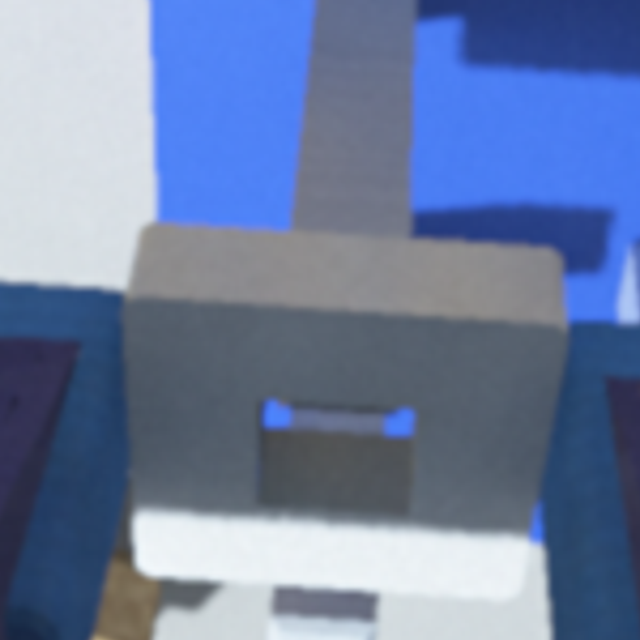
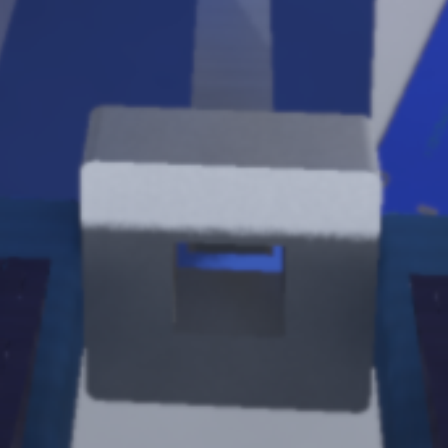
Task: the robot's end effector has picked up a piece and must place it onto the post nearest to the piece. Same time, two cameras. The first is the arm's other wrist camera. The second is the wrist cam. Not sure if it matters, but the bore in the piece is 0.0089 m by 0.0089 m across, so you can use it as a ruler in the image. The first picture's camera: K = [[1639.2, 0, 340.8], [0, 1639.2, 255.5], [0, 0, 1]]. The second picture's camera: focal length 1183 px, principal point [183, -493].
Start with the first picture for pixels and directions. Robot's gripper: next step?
It's lined up and straight, so push it straight on.
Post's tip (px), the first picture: [340, 377]
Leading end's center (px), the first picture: [341, 380]
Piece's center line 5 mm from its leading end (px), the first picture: [337, 443]
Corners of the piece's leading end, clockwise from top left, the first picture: [138, 216], [565, 245], [515, 519], [151, 494]
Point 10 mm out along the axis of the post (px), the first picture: [331, 509]
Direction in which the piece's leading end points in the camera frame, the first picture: [0.05, -0.66, 0.75]
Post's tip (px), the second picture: [230, 225]
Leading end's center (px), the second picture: [229, 225]
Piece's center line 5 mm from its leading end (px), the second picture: [228, 276]
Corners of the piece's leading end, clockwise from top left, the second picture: [90, 102], [373, 113], [362, 343], [94, 331]
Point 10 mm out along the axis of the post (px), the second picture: [229, 332]
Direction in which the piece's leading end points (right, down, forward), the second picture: [0.05, -0.23, 0.97]
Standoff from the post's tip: 0.1 mm
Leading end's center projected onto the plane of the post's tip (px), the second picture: [229, 224]
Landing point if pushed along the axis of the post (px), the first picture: [341, 378]
